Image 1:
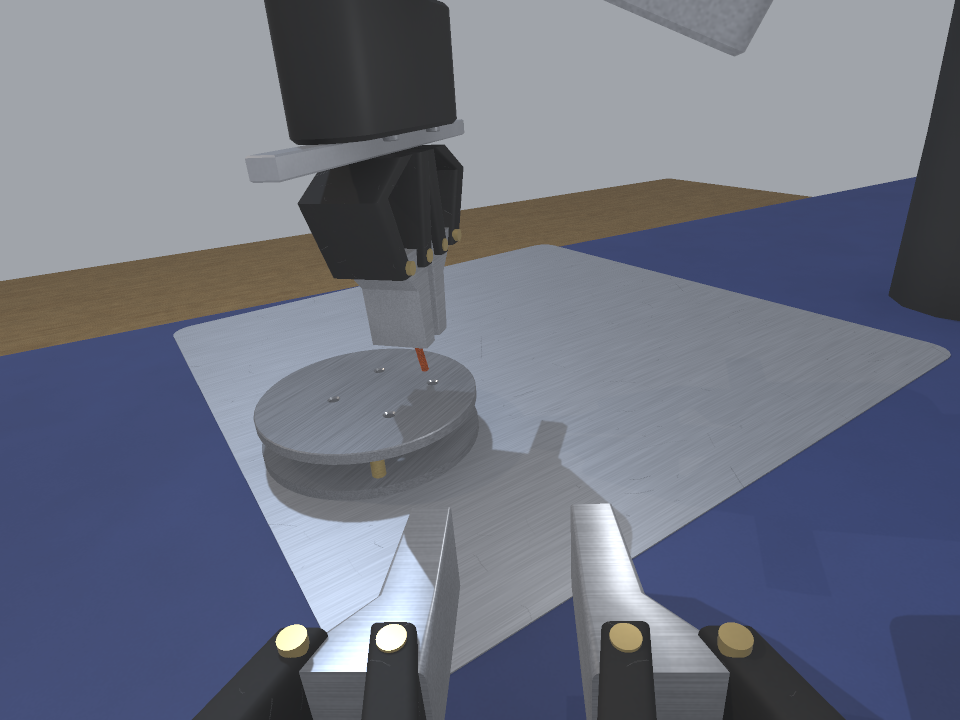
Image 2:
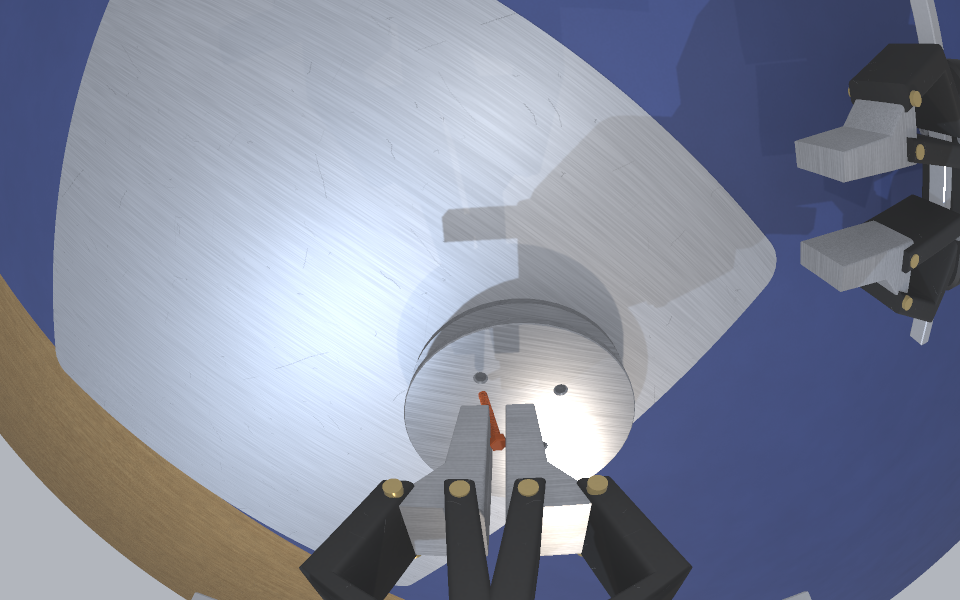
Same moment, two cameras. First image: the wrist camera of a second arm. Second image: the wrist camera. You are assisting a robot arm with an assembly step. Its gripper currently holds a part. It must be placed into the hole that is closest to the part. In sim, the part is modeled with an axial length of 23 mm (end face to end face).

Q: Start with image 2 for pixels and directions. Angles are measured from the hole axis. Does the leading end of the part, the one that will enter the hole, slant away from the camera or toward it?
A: toward
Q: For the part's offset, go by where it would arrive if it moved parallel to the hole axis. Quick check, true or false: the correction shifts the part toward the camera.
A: True
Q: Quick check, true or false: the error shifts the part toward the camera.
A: False
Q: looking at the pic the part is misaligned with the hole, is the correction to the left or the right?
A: to the left
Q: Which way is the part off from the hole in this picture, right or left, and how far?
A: Right, 1.0 mm
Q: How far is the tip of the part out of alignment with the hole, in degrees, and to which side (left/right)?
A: 14 degrees, left
